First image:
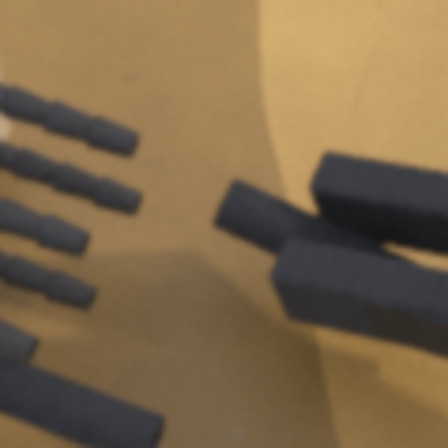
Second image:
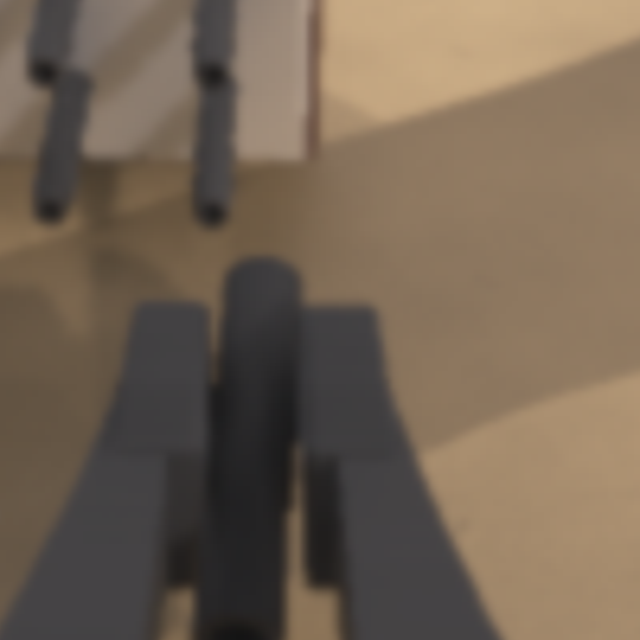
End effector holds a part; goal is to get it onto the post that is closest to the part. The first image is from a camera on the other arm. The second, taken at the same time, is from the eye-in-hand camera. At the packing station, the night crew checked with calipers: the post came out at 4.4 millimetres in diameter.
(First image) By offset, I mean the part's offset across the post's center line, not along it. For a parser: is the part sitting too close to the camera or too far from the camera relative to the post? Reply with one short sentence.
It is too far from the camera.

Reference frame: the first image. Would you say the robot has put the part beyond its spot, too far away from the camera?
Yes

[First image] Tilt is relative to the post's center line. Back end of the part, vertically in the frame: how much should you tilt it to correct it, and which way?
5°, up

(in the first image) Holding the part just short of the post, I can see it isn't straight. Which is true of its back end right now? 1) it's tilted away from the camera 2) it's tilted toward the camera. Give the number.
1

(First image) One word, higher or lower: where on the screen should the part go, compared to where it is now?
lower
